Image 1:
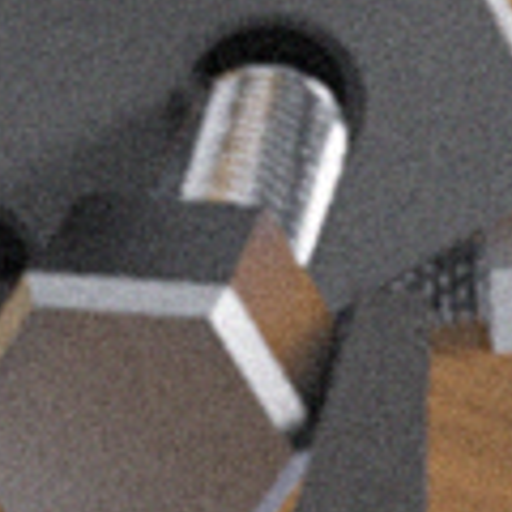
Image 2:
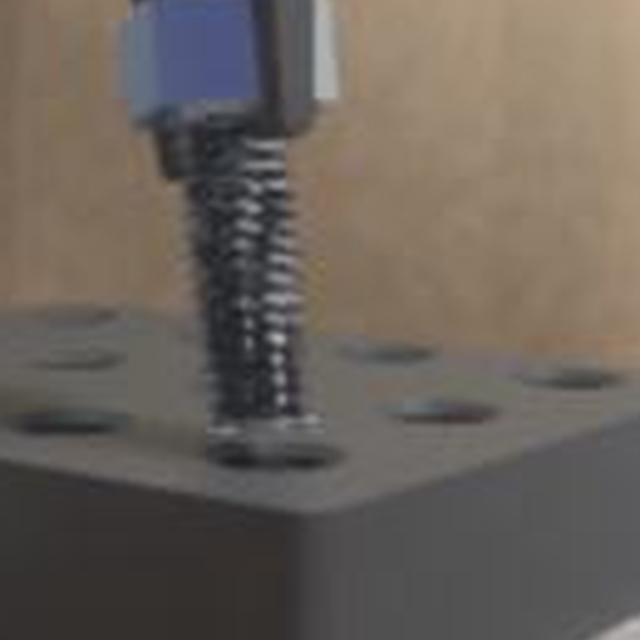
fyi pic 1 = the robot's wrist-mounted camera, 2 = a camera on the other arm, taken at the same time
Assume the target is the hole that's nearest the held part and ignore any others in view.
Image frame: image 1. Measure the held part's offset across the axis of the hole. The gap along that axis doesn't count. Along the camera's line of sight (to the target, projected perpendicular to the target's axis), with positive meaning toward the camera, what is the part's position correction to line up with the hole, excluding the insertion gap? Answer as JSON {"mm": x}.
{"mm": 1.9}
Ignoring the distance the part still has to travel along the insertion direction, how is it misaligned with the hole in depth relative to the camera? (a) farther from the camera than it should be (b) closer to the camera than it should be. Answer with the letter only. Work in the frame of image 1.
a
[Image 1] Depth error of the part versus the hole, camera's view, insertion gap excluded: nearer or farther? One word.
farther
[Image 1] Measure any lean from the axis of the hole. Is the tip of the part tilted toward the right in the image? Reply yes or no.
yes
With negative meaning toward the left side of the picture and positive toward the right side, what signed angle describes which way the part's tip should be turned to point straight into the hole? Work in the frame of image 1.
-13°
